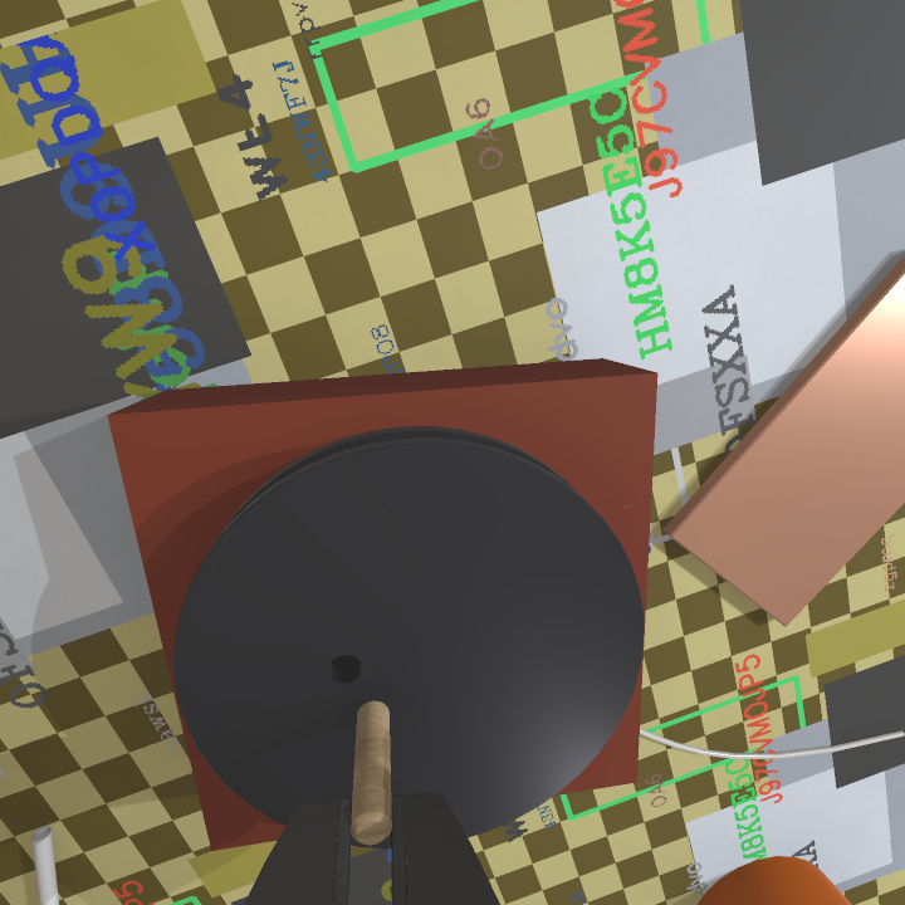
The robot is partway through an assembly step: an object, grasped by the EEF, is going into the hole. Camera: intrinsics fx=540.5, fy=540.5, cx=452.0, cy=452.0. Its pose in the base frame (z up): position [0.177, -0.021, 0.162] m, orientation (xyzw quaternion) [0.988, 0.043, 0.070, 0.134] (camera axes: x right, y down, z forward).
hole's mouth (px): (345, 669)
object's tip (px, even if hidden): (373, 711)
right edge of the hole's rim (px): (362, 669)
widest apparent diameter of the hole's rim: 34 px
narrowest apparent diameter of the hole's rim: 28 px
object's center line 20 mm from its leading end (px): (372, 781)
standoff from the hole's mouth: 1.9 mm
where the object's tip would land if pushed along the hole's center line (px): (373, 705)
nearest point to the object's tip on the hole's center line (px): (345, 674)
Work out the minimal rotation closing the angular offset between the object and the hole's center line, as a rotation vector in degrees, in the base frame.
[1, 0, 0]
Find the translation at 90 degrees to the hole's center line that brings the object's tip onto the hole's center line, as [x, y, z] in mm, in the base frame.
[-7.2, 10.4, 0.0]
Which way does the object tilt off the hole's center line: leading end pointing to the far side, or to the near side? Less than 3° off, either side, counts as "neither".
neither
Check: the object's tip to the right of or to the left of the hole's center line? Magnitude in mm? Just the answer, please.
7.0 mm right
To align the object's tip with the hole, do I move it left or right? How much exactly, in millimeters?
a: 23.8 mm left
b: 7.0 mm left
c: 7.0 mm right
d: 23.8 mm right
b
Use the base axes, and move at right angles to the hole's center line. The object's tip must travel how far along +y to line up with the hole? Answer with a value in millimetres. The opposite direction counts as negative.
10.4
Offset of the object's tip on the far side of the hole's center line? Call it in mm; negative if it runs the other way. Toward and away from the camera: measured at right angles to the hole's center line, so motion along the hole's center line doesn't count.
10.5
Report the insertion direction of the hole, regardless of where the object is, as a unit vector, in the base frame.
[0.00, 0.00, -1.00]
